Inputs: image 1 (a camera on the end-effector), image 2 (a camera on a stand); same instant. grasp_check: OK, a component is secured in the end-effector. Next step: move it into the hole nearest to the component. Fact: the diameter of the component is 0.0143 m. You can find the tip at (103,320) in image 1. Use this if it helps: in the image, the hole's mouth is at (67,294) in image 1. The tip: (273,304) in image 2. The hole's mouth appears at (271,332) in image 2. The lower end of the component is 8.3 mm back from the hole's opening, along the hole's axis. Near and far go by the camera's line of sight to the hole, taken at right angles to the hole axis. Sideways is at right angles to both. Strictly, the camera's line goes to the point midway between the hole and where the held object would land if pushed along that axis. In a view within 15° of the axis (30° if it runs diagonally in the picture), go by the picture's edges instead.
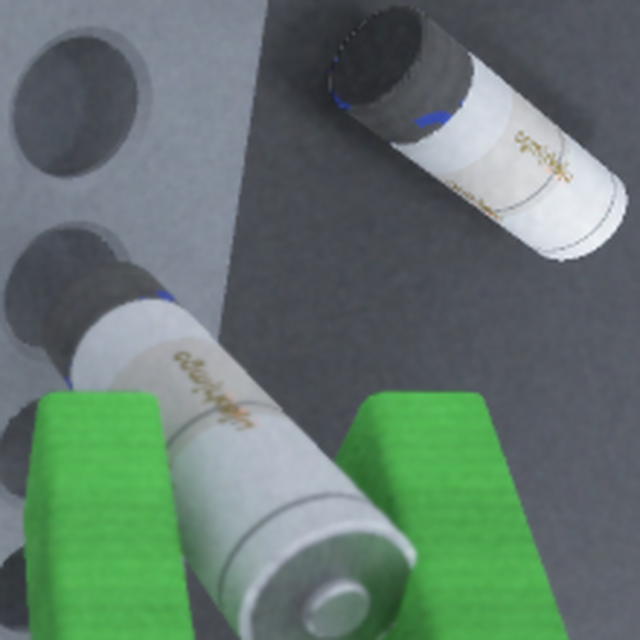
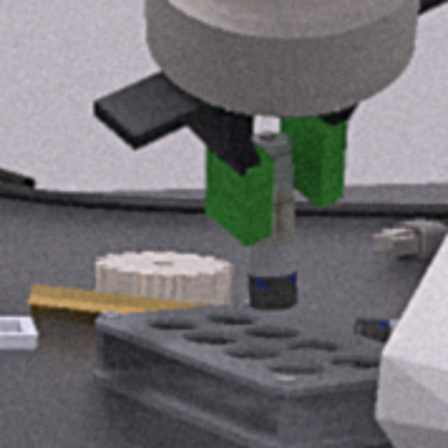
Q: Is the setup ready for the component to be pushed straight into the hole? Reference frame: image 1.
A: Not yet. Swing the component's rear end 8° toward the top of the picture and 5° away from the viewer, pivoting on its tip. Then guide it straight in.
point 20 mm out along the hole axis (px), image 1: (158,361)
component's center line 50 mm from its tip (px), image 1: (331,603)
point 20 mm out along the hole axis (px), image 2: (275,264)
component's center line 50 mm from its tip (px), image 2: (266,137)
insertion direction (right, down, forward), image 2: [-0.06, 1.00, 0.04]
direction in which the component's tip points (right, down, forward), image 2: [0.03, 0.98, 0.18]
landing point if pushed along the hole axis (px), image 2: (272,332)
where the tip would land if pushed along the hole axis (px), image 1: (68,295)
